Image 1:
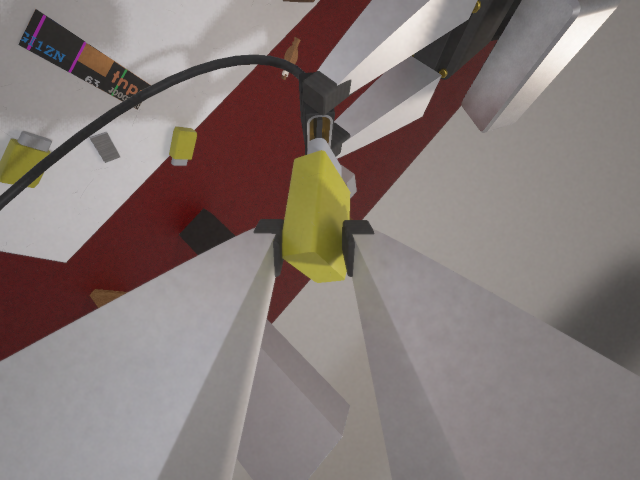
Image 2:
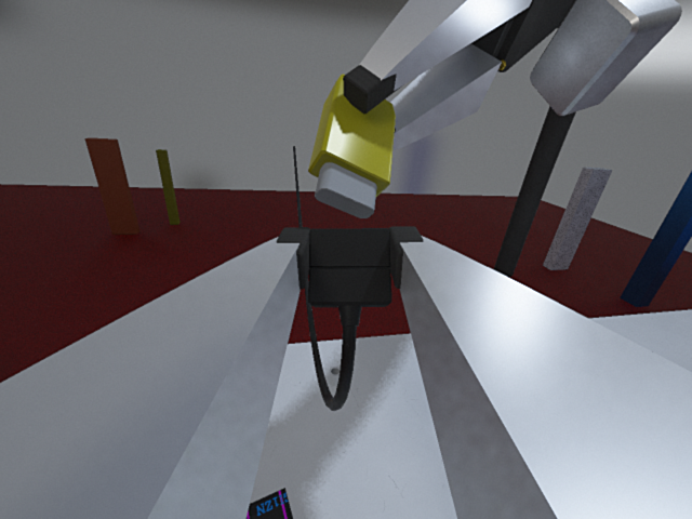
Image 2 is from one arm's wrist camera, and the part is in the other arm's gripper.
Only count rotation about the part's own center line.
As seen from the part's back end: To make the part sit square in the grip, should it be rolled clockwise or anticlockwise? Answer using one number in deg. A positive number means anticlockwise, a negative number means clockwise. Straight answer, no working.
-28

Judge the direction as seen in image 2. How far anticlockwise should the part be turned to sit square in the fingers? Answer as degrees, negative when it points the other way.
28

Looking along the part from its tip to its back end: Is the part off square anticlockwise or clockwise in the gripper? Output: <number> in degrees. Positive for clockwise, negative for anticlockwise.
28
